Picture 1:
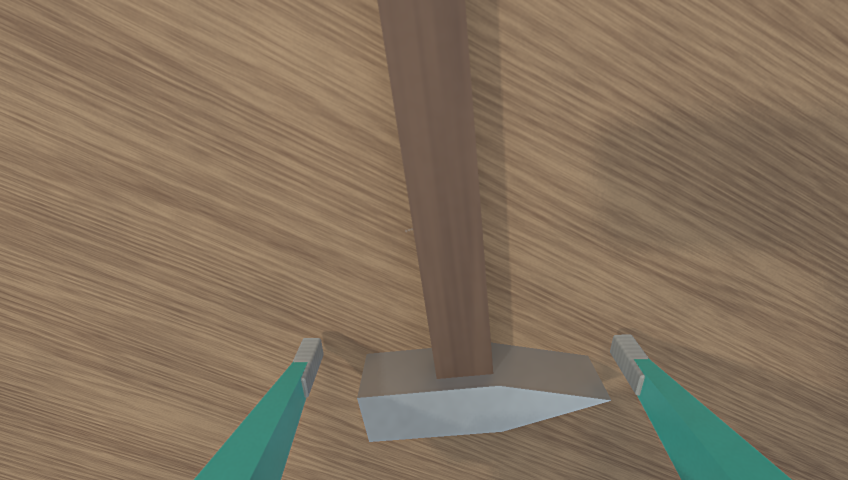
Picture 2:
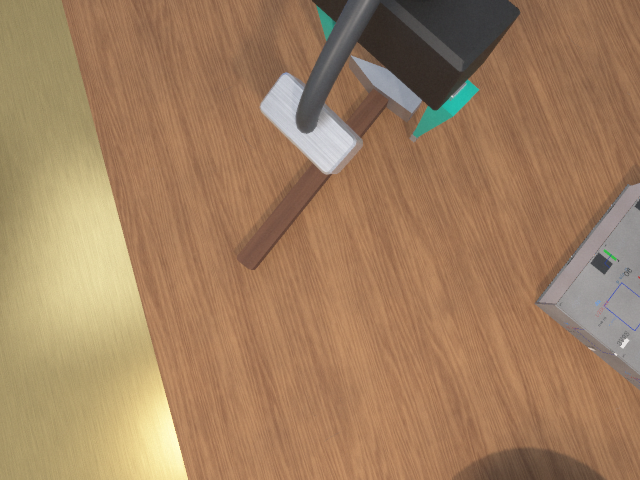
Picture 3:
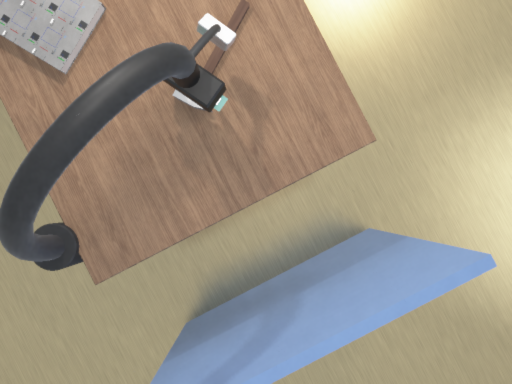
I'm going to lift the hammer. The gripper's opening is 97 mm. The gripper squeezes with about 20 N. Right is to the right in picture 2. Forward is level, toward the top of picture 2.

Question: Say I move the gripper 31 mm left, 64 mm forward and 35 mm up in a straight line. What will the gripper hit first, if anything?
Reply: The hammer
